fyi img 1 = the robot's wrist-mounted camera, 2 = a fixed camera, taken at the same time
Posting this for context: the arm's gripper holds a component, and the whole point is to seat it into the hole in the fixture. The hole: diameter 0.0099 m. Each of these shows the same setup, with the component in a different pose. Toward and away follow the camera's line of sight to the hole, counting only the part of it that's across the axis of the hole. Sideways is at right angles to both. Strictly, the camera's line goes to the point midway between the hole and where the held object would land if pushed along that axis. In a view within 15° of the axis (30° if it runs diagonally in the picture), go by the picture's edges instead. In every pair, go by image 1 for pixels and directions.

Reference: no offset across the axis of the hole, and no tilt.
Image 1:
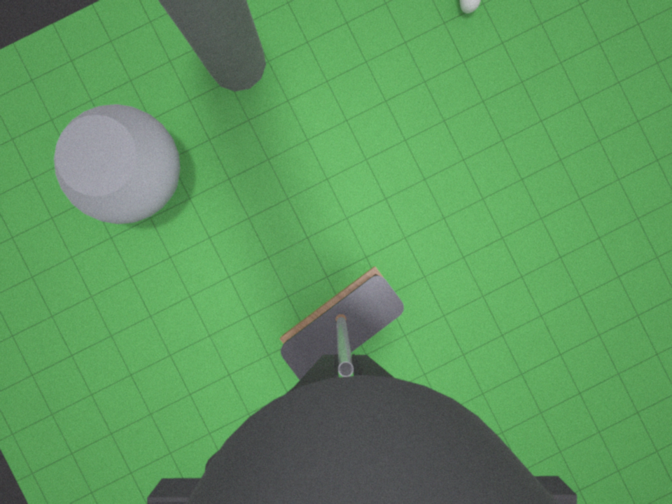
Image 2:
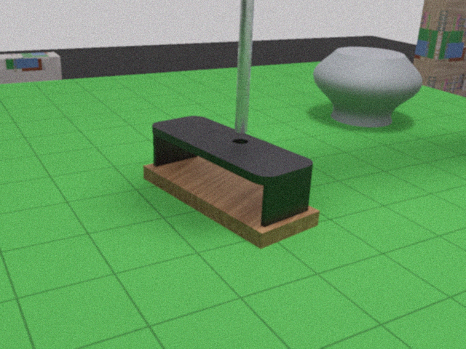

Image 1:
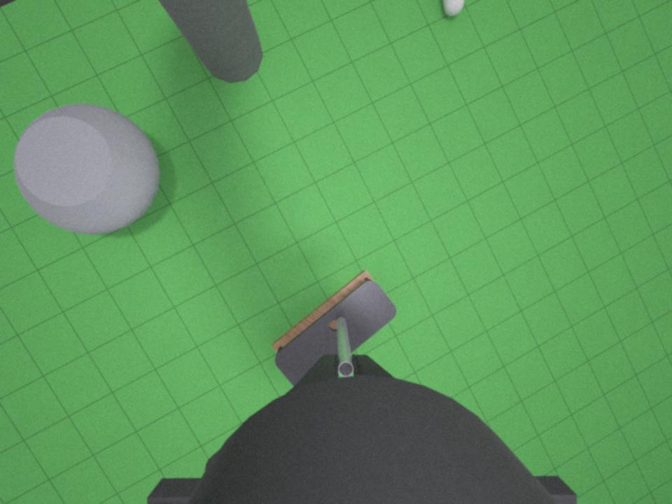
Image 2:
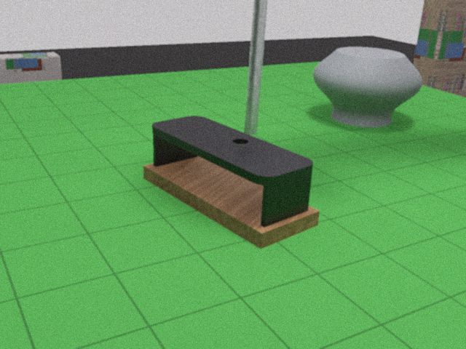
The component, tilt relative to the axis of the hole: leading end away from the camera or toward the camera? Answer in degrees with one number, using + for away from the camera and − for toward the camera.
3

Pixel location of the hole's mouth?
(335, 325)

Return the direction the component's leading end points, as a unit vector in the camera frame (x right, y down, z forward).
[-0.01, 0.00, 1.00]

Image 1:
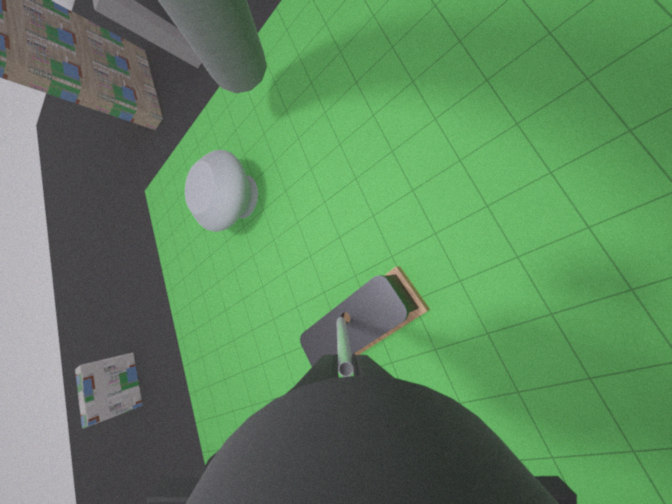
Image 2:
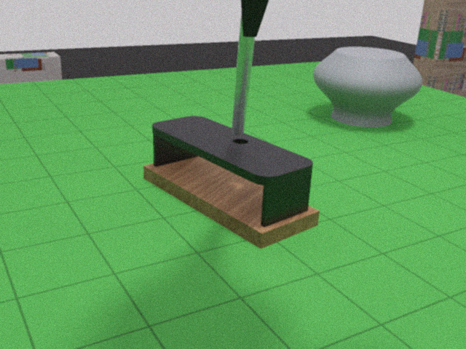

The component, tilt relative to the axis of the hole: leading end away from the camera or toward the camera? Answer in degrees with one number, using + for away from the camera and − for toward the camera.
33

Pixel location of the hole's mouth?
(345, 317)

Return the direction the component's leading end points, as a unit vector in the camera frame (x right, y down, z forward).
[-0.01, 0.00, 1.00]

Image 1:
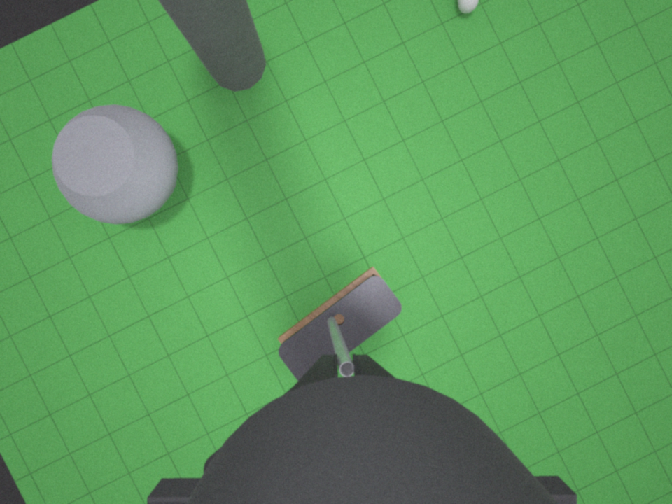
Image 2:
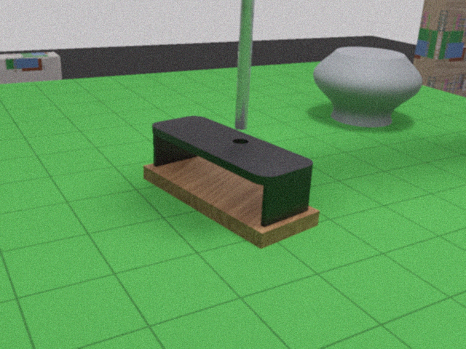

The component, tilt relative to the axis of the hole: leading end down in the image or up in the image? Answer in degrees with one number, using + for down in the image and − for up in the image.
0

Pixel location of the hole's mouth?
(338, 319)

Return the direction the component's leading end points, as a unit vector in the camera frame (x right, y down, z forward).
[-0.09, 0.00, 1.00]

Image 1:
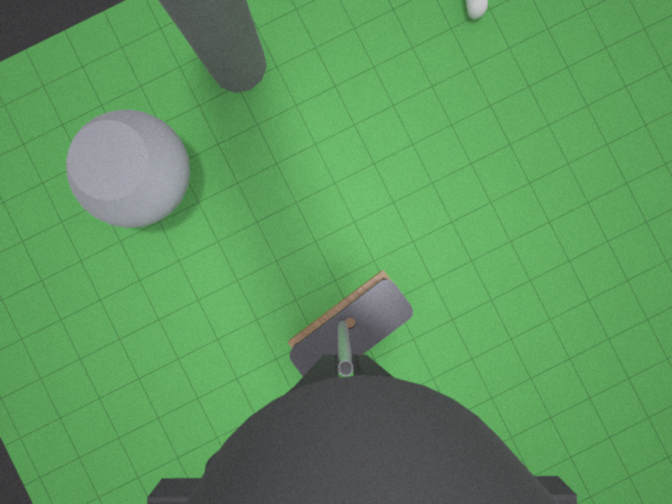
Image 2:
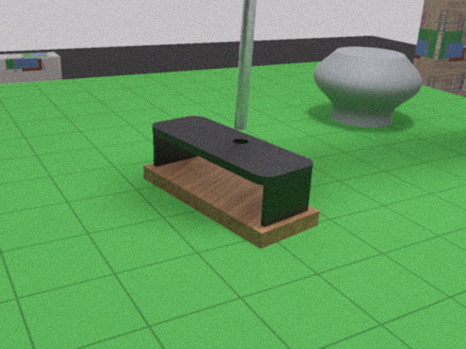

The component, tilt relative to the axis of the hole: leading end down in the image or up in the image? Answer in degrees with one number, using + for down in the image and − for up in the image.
2

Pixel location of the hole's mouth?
(350, 323)

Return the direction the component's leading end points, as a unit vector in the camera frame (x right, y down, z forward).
[0.01, 0.04, 1.00]
